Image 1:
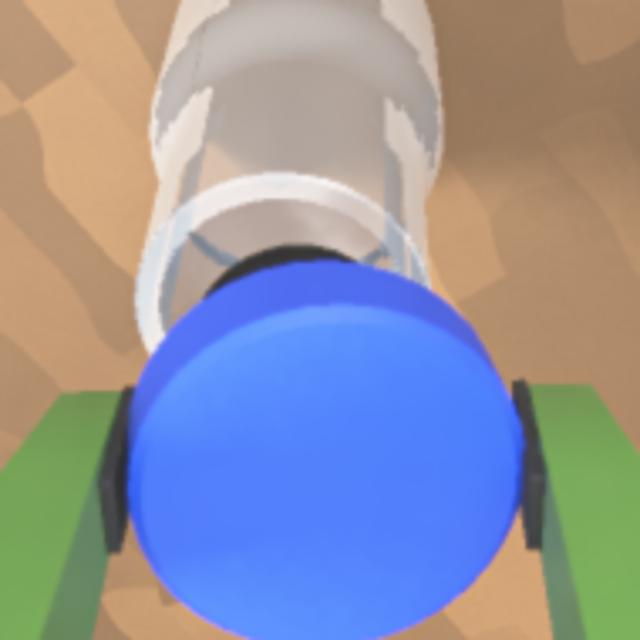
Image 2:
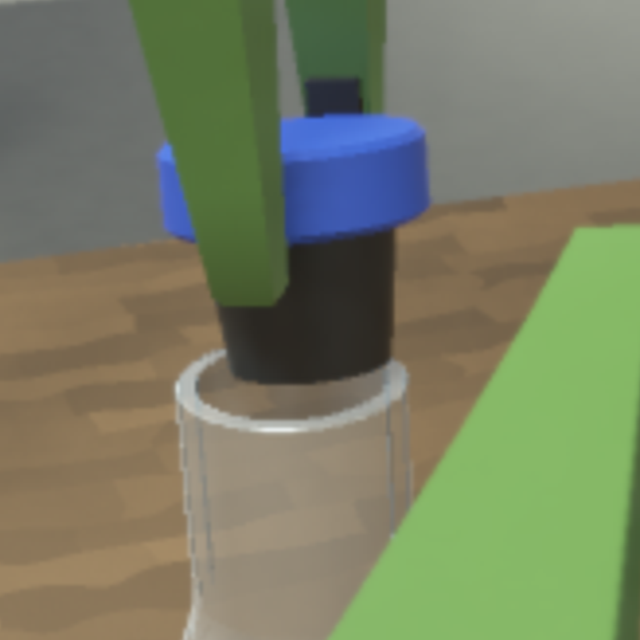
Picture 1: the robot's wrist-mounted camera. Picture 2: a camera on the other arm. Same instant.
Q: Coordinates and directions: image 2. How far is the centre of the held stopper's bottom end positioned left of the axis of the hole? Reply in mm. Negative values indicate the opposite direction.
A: -2.5
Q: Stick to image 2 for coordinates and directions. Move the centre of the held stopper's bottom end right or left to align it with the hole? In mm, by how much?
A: Left, 2.5 mm
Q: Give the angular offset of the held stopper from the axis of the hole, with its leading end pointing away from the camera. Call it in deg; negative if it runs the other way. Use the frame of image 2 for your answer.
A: -9.3
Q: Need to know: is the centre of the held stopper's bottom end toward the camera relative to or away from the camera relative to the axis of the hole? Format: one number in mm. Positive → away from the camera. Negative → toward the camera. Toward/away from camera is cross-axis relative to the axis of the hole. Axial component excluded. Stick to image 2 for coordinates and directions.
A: 0.3
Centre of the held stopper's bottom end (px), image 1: x=294, y=341
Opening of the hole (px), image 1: x=282, y=311
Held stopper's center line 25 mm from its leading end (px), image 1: x=325, y=471
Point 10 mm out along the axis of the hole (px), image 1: x=278, y=366
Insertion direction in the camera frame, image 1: [0.04, -0.58, 0.82]
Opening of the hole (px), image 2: x=291, y=379
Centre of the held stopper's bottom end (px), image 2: x=311, y=363
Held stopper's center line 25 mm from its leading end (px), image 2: x=293, y=163
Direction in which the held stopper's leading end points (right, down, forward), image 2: [0.05, 0.97, 0.22]
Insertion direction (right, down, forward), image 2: [-0.02, 0.93, 0.36]
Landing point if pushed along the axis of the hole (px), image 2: x=311, y=377
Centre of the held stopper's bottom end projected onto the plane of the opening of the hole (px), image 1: x=295, y=331
